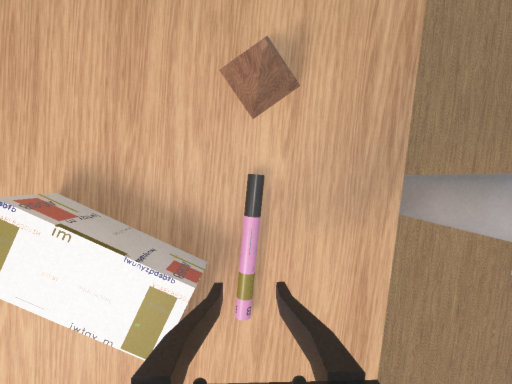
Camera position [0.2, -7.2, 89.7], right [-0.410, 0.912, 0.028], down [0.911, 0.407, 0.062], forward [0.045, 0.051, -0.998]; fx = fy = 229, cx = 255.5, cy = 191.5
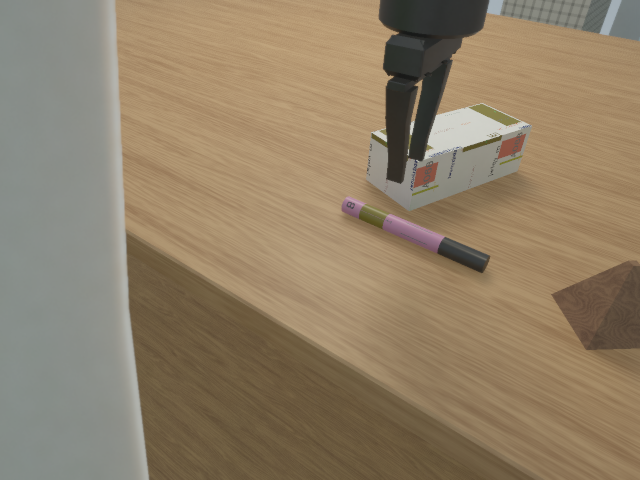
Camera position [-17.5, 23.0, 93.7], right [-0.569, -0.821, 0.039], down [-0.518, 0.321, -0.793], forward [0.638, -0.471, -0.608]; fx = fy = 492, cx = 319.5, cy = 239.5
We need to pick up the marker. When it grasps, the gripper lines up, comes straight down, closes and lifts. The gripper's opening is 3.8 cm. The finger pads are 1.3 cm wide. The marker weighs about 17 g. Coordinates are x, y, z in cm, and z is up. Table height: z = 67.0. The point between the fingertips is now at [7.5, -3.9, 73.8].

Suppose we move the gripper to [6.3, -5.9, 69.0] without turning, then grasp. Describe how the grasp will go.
The fingers miss it, and close on air.
